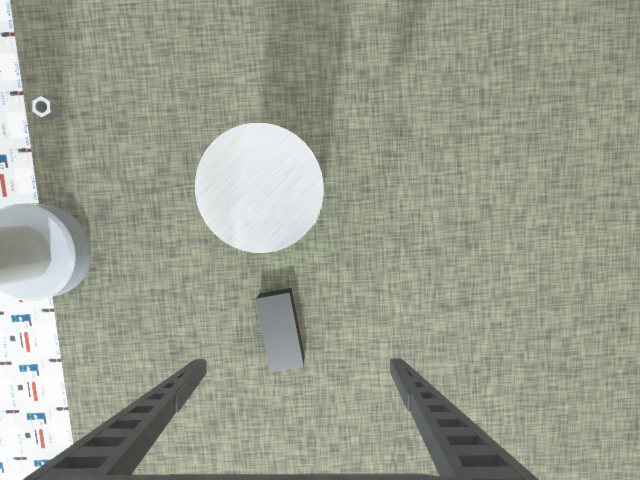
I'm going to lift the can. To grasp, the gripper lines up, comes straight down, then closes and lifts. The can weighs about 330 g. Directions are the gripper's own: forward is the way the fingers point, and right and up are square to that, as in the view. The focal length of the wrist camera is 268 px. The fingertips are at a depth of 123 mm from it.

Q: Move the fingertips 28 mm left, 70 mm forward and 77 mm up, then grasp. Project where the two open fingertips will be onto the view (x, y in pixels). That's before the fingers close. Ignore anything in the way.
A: [203, 205] and [324, 204]

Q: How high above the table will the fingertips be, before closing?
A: 73 mm

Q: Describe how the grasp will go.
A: It's held firmly, and lifts cleanly.
